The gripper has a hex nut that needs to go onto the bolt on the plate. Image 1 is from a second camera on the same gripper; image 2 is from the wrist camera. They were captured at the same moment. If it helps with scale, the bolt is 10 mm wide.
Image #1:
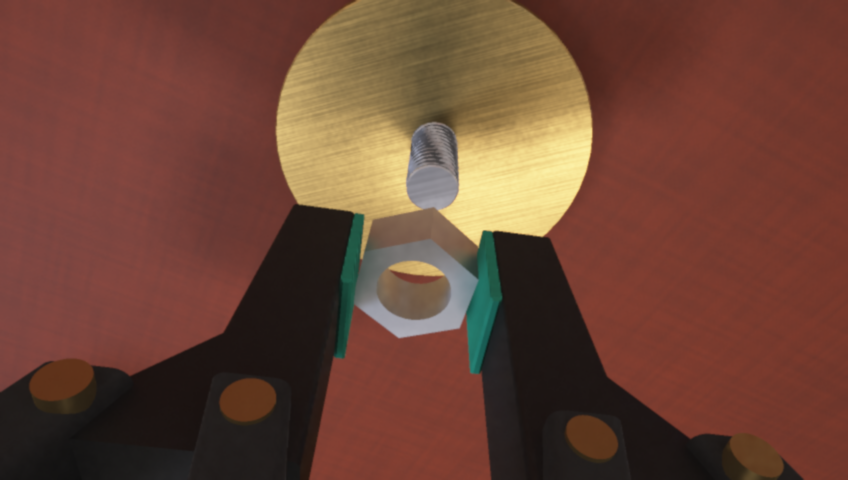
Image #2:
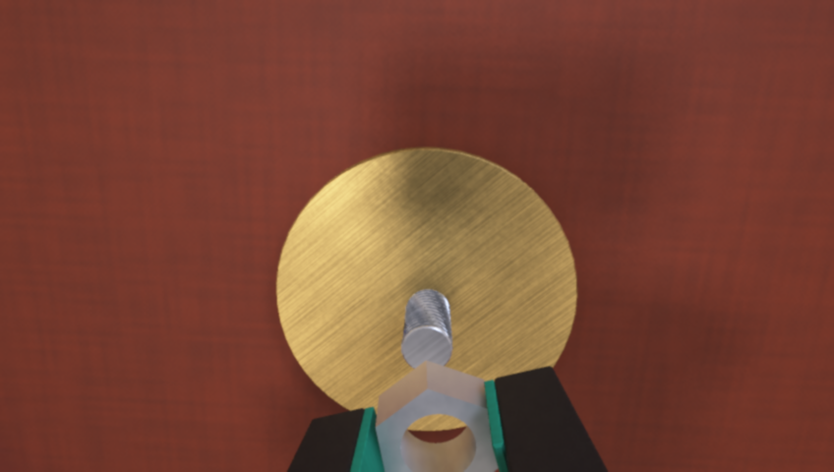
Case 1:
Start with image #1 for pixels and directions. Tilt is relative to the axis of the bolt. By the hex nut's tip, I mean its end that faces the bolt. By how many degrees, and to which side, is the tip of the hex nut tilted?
2° to the right
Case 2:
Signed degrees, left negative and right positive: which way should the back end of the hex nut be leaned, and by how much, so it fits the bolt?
+2°
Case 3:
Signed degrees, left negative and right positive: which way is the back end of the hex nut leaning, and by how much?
-2°
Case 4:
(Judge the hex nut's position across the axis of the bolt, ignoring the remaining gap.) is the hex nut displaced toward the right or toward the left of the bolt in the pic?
toward the left
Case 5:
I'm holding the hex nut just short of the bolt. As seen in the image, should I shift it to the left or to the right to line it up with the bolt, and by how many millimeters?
To the right, 1.7 mm
